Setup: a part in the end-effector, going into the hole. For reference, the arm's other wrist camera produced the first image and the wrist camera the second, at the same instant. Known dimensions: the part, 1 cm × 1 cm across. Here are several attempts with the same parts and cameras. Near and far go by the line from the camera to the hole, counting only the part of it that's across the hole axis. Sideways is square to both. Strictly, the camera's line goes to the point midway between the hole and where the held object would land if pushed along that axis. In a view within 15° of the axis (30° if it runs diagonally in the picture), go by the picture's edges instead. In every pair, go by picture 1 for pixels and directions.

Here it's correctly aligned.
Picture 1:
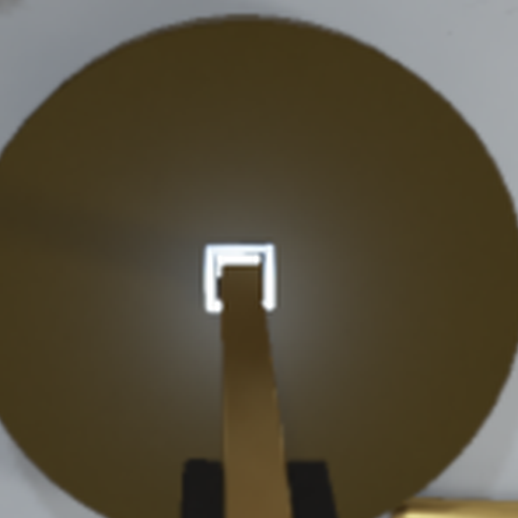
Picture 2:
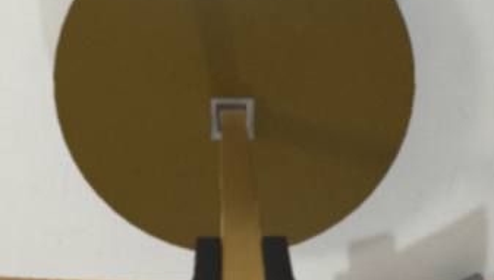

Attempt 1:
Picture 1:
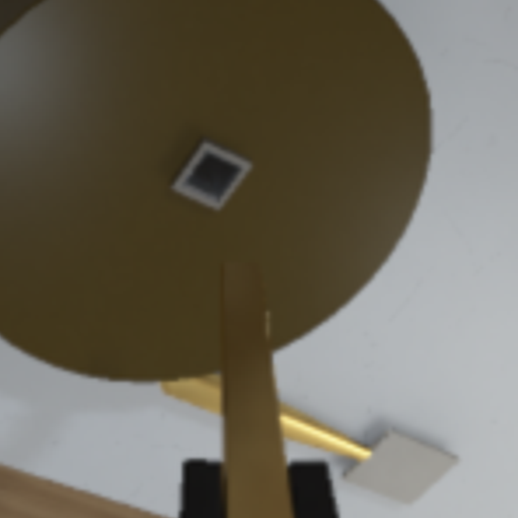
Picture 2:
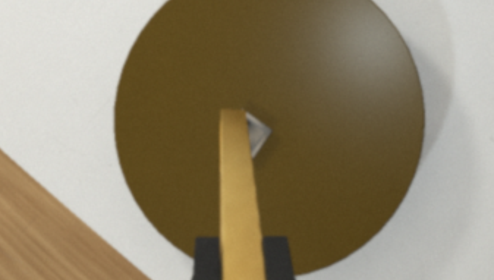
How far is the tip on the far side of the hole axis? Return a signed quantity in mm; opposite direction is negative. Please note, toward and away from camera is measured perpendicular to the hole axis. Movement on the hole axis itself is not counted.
3.1
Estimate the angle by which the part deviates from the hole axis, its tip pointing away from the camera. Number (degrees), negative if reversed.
24
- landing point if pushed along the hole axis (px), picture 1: (201, 191)

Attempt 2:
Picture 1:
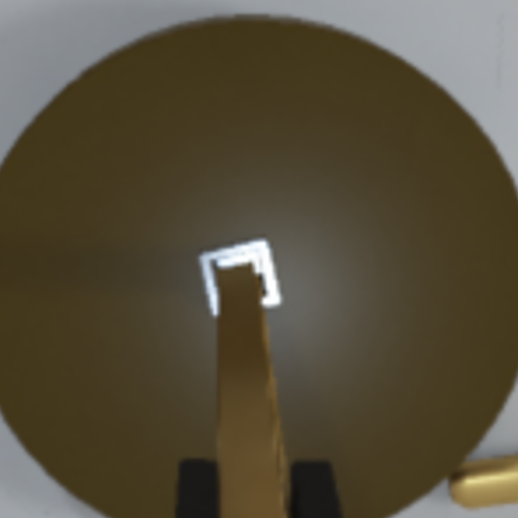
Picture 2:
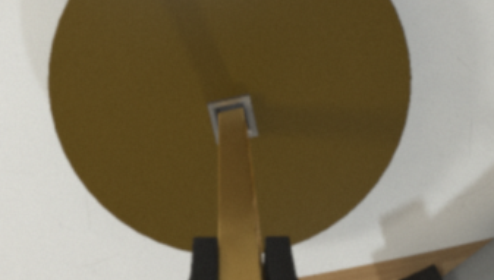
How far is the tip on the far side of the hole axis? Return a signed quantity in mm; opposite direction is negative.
-0.1
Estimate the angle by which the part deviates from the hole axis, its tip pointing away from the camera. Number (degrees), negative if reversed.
0
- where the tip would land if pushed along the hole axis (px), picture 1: (239, 278)

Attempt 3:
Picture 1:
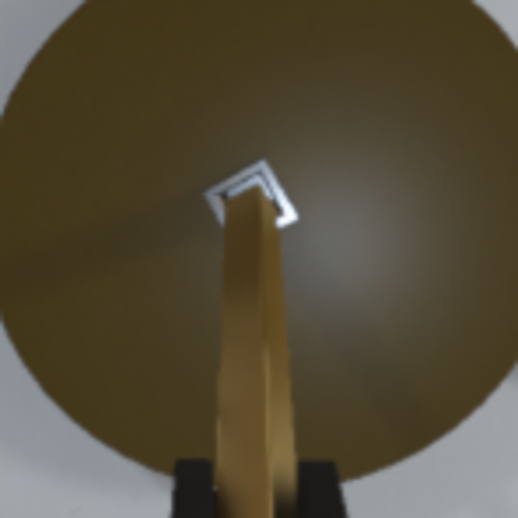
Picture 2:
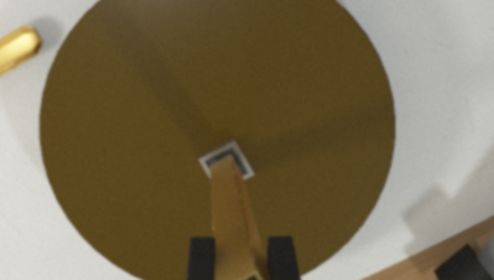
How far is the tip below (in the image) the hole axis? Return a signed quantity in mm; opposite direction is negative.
-0.2
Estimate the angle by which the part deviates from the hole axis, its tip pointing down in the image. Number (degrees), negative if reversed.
-11
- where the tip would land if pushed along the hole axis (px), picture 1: (251, 204)

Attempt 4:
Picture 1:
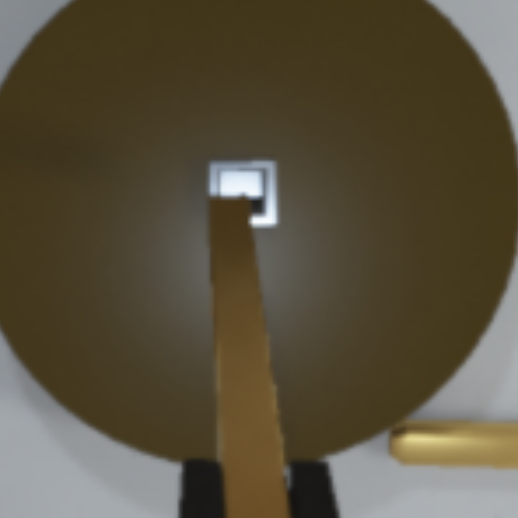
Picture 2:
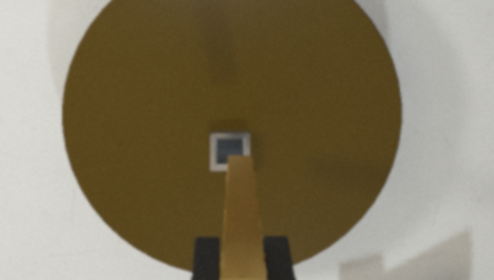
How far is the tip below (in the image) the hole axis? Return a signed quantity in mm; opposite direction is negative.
0.5
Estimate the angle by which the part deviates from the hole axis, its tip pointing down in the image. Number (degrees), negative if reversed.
-10
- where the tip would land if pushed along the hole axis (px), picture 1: (227, 195)
